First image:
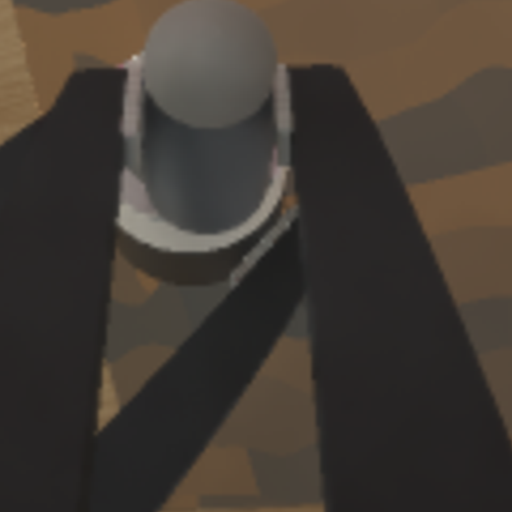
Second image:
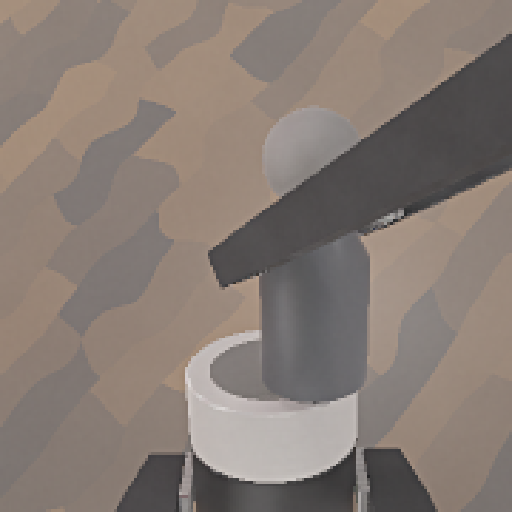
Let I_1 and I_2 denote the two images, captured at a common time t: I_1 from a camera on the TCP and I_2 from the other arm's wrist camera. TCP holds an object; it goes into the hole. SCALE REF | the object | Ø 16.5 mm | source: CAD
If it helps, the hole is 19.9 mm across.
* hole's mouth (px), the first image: (187, 129)
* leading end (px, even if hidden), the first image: (206, 178)
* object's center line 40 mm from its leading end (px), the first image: (210, 43)
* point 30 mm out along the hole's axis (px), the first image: (181, 31)
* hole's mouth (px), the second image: (271, 368)
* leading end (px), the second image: (314, 377)
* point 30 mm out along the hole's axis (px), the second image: (265, 192)
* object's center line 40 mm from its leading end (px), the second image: (313, 128)
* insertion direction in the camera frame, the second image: [0.05, 0.96, 0.26]
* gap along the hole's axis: 0.4 mm
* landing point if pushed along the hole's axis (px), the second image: (314, 380)
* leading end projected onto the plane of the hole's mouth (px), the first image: (206, 179)

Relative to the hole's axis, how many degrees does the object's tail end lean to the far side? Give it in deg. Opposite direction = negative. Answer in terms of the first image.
+0.7

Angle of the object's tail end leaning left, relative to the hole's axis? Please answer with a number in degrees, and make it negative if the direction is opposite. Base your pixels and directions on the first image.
-1.5

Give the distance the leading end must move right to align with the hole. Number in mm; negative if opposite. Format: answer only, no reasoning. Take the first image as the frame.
-2.1

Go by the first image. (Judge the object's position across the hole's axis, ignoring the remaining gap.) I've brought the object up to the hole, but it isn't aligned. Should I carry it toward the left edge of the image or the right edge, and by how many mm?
The left edge, 2.1 mm

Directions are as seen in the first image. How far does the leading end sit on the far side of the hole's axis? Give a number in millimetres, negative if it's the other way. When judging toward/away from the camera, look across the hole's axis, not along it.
-7.6

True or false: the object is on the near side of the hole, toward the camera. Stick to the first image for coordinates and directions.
True
